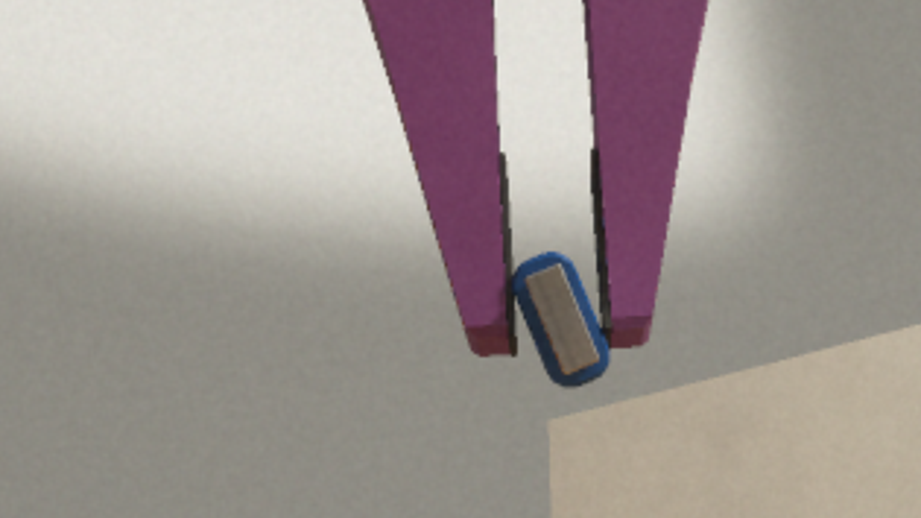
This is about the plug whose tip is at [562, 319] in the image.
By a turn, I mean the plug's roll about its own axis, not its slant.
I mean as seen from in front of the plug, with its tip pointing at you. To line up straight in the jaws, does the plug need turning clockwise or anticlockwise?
Clockwise

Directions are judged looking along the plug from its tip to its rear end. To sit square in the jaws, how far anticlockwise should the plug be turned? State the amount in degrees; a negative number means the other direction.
-19
